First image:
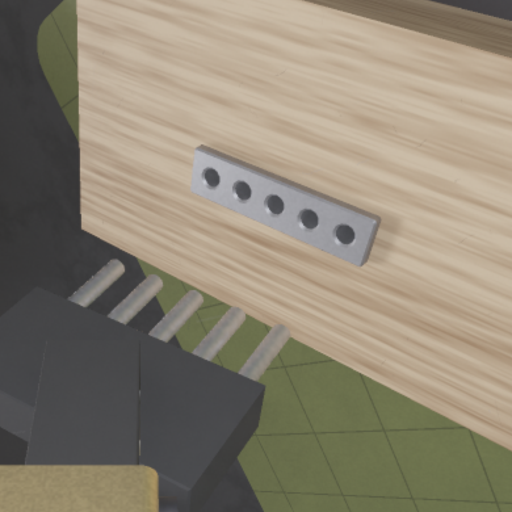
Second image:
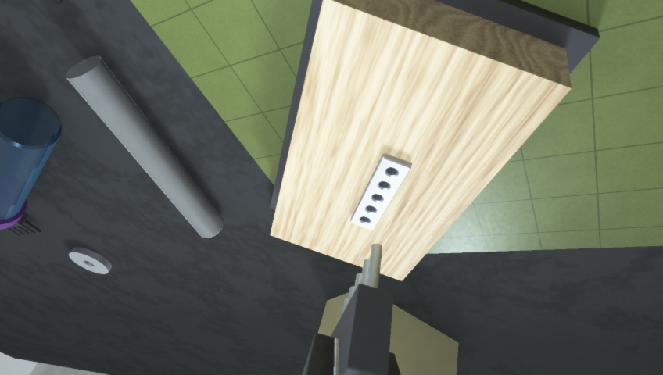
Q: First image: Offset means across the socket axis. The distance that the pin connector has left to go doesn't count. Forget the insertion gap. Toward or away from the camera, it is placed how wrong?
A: Too much toward the camera
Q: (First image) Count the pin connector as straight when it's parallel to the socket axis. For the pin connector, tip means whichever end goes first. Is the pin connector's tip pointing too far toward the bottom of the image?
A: No
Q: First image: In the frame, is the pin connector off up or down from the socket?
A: down
